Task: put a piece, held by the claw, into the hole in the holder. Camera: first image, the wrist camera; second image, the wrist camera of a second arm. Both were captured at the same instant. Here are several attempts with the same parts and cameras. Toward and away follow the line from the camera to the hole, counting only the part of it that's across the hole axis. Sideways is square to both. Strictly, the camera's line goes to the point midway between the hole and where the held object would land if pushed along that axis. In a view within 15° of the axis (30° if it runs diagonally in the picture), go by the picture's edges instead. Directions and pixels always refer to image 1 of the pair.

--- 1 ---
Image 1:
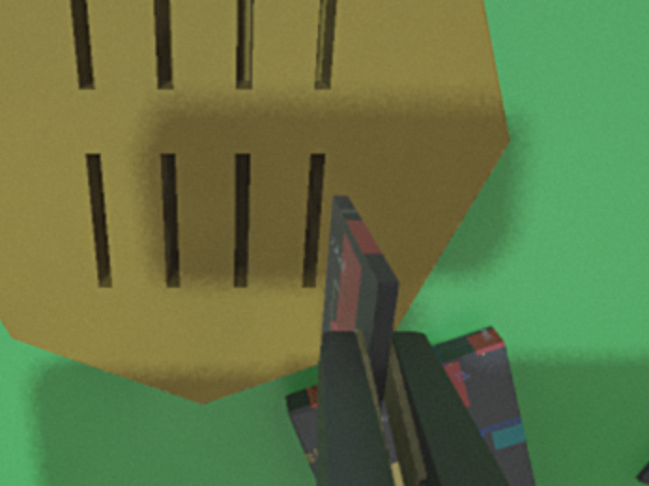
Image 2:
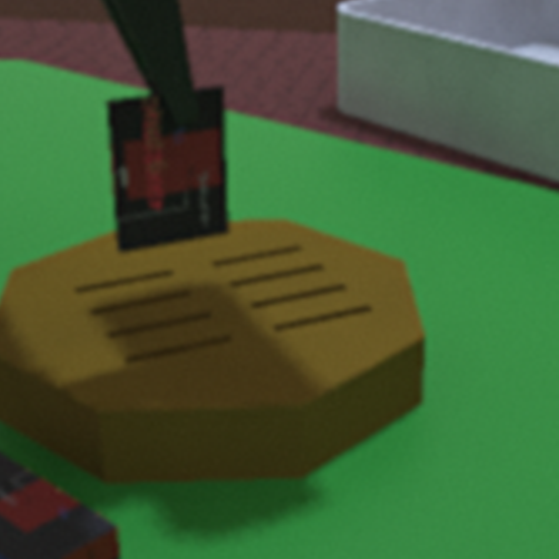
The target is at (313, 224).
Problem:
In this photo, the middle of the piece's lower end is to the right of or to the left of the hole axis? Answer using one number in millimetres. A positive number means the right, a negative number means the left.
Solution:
0
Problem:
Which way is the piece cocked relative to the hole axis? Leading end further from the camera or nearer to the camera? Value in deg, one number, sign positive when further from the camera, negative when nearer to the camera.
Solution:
0
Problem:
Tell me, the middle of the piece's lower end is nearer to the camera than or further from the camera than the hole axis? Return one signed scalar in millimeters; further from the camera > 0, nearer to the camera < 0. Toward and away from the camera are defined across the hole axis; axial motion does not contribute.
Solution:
0

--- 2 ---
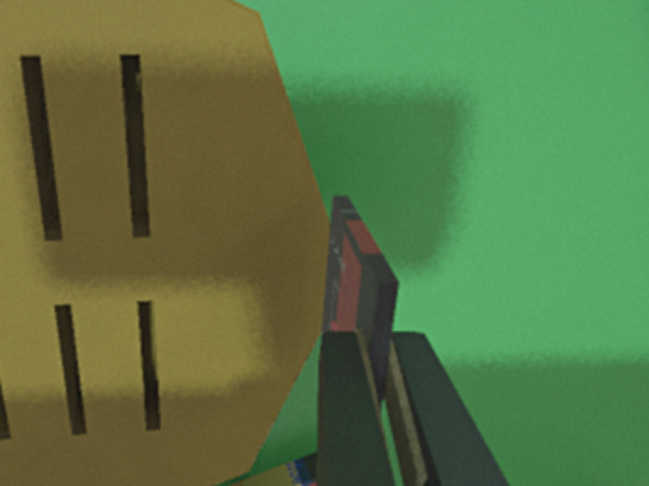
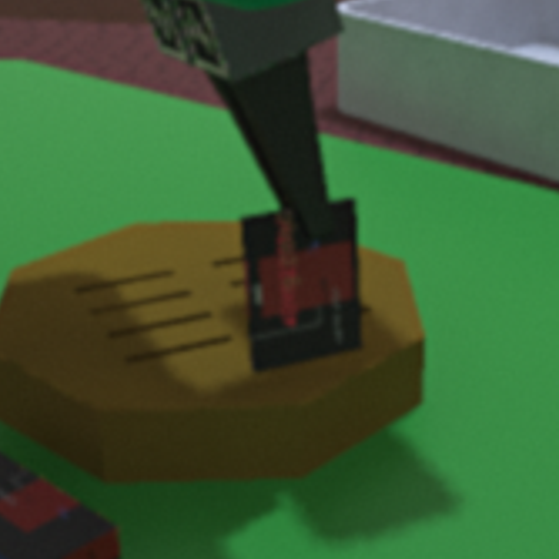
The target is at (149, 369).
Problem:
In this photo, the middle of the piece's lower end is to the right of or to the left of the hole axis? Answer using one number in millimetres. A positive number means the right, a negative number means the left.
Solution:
31
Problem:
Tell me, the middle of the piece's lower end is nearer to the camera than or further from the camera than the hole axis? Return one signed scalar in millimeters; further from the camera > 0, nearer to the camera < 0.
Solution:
-10

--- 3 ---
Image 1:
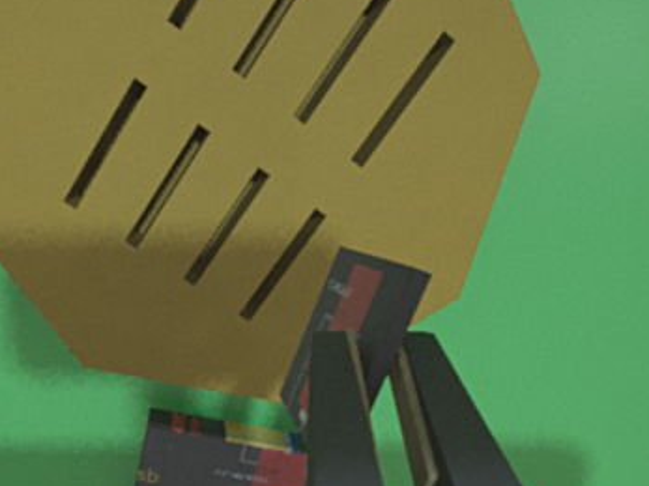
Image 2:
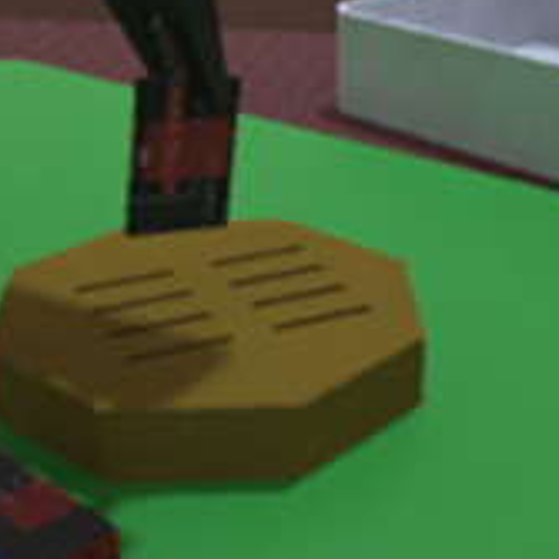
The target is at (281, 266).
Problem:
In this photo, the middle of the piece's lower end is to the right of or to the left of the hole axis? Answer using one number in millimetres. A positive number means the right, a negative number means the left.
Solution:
1
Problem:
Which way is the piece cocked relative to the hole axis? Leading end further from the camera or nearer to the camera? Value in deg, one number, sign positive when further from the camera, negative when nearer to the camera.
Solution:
7
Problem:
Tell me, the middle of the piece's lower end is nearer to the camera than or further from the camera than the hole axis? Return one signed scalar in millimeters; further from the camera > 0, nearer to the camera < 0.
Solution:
2

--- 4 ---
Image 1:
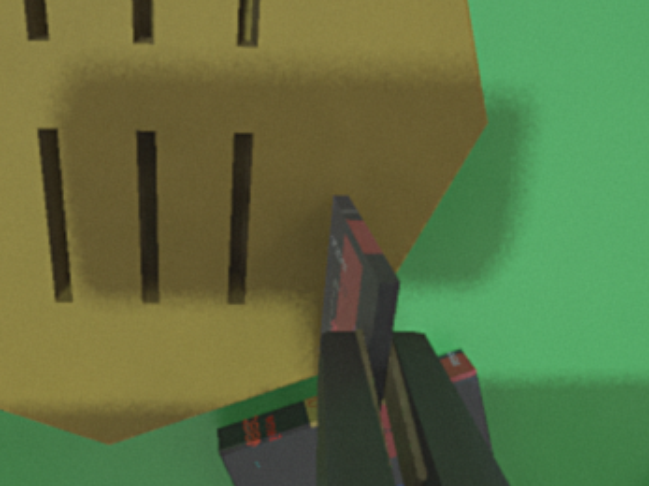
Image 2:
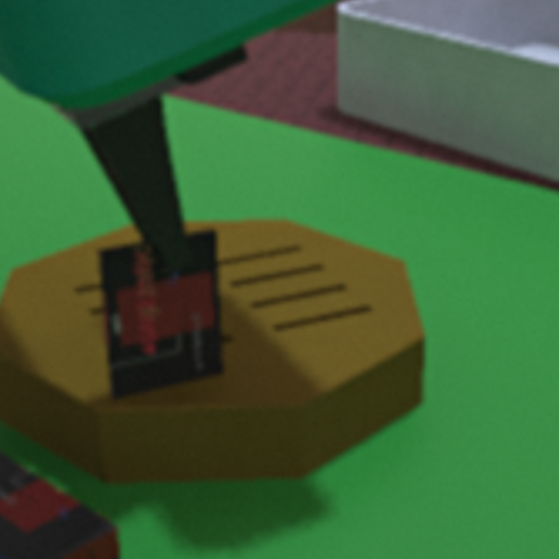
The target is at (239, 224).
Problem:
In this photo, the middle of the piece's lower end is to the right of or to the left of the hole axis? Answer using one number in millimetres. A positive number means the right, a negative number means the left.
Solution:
10
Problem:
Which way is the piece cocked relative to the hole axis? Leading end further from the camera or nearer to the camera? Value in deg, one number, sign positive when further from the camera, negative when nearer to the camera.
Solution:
1
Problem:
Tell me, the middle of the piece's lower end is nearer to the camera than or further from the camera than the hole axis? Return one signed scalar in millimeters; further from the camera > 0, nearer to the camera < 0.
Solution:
12

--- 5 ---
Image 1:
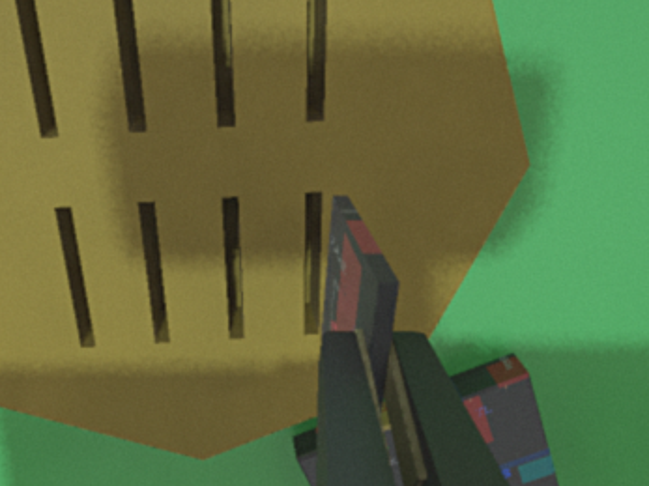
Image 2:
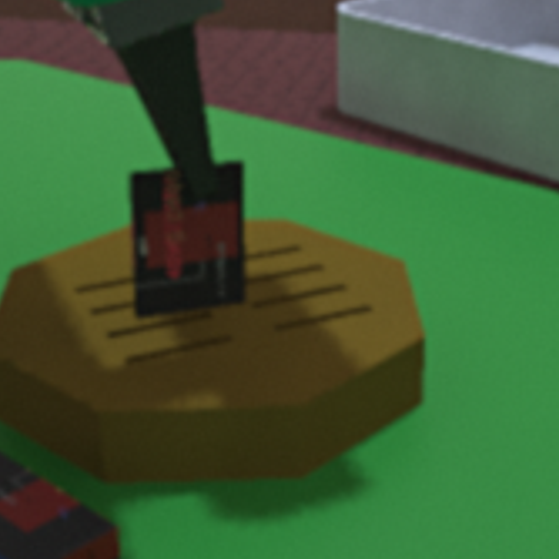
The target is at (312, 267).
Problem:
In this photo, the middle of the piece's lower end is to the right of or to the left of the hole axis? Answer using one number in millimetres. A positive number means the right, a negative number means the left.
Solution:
2
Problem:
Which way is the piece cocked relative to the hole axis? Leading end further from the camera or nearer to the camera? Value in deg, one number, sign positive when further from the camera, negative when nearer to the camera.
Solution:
2
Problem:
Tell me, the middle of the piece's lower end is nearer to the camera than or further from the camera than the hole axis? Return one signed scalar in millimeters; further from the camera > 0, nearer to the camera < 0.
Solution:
-2
